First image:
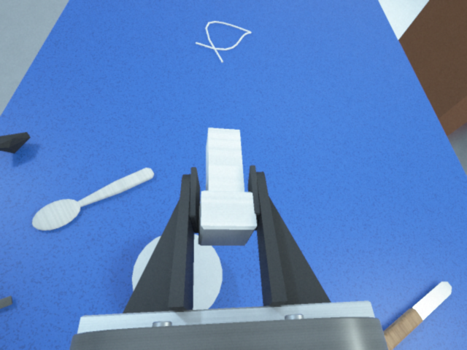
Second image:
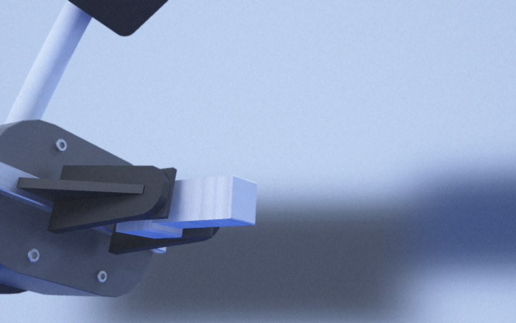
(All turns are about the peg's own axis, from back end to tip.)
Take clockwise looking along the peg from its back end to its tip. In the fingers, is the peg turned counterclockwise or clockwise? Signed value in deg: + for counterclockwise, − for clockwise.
-8

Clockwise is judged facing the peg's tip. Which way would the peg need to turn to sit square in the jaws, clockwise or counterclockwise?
Clockwise

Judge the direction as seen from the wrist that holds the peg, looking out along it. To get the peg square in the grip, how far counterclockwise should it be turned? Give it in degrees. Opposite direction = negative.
8

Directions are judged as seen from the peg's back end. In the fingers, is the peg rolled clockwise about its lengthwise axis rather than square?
Yes
